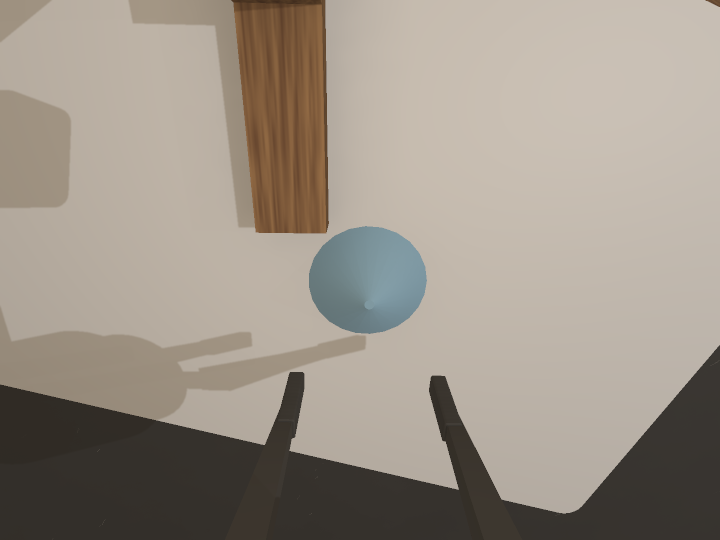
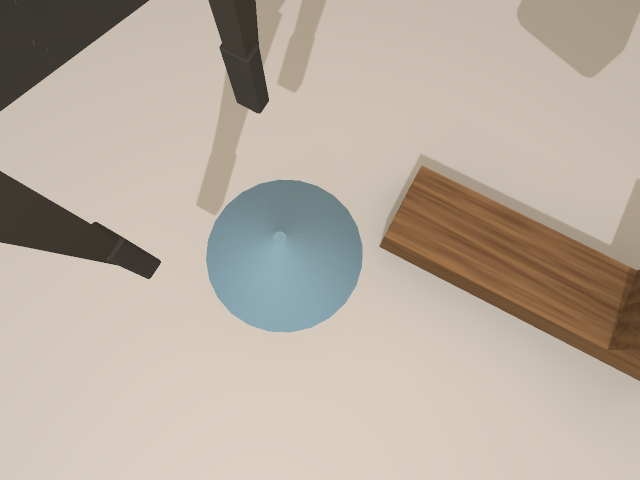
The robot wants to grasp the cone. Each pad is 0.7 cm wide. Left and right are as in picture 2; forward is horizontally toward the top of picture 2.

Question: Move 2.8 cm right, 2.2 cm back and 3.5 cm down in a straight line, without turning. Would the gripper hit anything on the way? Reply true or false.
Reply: false
